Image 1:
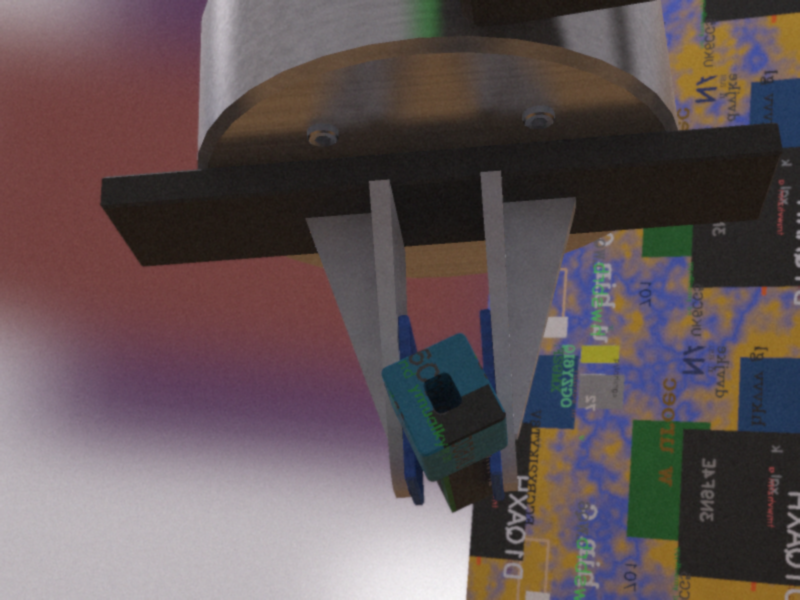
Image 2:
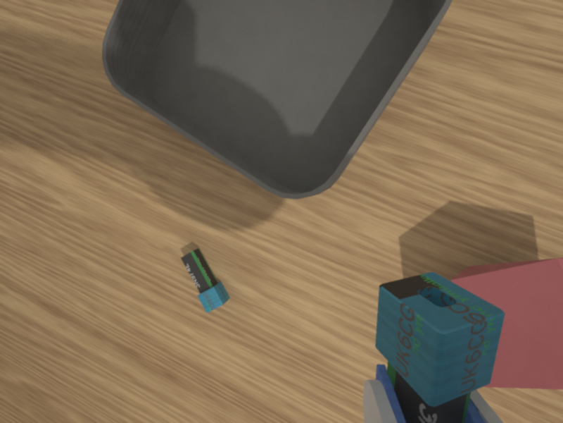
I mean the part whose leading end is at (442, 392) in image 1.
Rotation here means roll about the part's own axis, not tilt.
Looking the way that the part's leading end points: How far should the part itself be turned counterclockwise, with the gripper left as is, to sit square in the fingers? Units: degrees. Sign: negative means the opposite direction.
22
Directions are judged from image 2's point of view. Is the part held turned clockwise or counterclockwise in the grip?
Counterclockwise
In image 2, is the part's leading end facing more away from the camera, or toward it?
Toward
